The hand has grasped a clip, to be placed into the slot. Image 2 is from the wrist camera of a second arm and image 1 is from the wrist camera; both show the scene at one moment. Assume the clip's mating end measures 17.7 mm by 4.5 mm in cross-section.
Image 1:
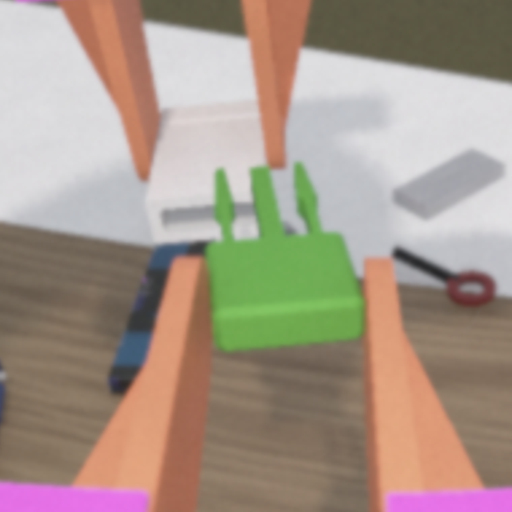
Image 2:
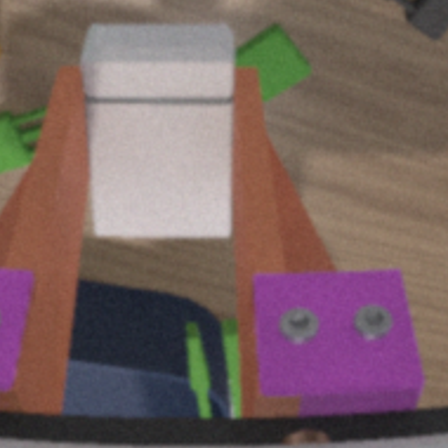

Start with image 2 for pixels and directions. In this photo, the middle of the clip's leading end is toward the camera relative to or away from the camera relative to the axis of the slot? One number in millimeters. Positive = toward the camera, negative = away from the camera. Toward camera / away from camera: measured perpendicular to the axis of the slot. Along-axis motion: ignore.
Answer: +17
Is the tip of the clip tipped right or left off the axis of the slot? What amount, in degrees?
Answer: left, 6 degrees
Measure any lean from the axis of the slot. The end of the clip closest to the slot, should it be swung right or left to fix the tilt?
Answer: It should be swung right.
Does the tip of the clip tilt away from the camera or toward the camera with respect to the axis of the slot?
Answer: away
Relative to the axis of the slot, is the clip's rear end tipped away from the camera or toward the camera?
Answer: toward
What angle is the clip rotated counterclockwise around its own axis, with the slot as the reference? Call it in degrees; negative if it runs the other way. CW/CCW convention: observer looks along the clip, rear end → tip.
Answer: -5
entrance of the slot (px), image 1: [208, 217]
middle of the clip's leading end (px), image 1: [259, 176]
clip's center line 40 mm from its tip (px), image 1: [284, 297]
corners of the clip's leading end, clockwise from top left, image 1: [214, 168], [302, 161], [303, 183], [216, 190]
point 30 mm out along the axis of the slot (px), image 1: [201, 317]
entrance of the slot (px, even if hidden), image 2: [163, 217]
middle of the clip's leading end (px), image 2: [232, 325]
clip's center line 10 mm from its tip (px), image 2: [237, 365]
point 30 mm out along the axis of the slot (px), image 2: [166, 326]
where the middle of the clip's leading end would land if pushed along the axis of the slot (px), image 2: [233, 279]
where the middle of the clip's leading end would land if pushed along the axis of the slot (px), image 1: [259, 142]
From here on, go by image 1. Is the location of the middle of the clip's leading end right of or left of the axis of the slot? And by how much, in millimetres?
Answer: right, 9 mm
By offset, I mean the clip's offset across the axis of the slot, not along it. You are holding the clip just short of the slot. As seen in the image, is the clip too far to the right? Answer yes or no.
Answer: Yes
